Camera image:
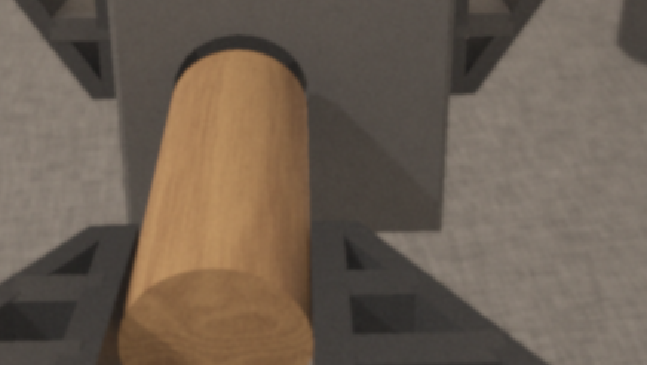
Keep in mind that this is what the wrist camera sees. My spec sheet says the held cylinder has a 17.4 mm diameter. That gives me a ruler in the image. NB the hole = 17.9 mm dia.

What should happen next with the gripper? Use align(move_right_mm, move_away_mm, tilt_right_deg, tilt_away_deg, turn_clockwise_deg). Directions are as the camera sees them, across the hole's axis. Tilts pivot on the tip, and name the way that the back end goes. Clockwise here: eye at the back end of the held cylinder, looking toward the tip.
align(0.0, -0.2, 0, 0, 0)
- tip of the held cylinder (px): (239, 110)
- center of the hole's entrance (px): (240, 95)
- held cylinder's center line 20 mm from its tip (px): (229, 207)
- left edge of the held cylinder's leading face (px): (171, 105)
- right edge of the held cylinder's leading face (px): (306, 116)
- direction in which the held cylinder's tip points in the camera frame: [-0.03, -0.37, 0.93]
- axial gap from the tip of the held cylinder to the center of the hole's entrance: 3.7 mm
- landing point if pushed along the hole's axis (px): (240, 96)
